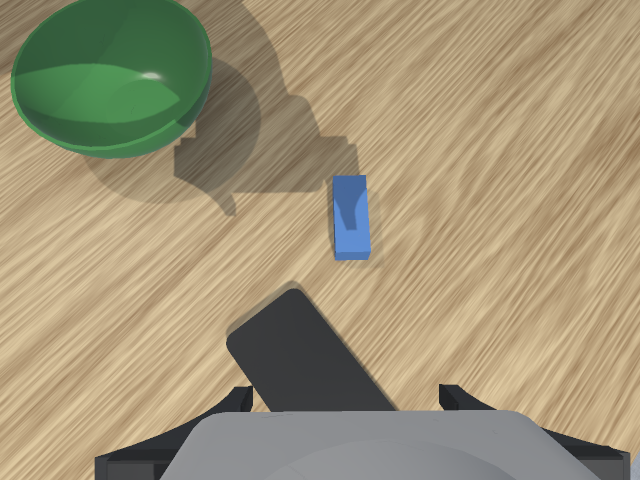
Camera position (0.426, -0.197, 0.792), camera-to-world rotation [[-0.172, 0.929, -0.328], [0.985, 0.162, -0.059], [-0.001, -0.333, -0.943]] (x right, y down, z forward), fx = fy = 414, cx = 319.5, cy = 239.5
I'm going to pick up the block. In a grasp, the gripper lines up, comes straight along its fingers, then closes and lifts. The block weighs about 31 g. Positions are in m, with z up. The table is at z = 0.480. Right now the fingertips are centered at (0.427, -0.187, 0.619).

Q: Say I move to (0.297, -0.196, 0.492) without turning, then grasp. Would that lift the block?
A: Yes

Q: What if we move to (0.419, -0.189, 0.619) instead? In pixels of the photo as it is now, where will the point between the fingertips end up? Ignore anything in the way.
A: (343, 371)

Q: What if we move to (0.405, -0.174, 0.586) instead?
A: (374, 349)
